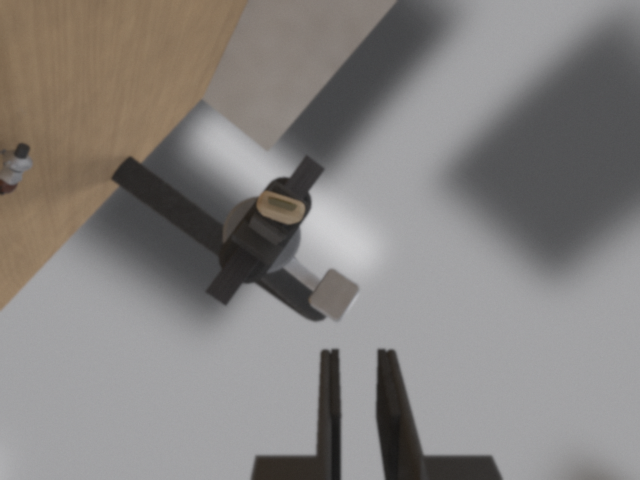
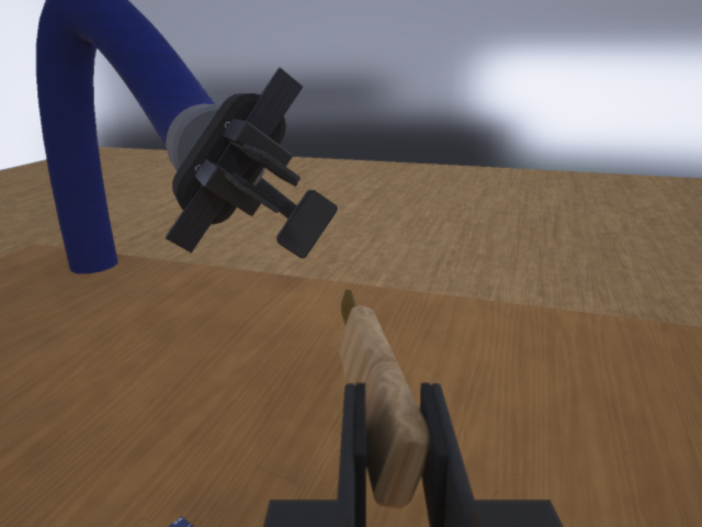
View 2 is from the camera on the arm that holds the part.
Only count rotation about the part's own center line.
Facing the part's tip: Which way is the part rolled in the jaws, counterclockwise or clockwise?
counterclockwise
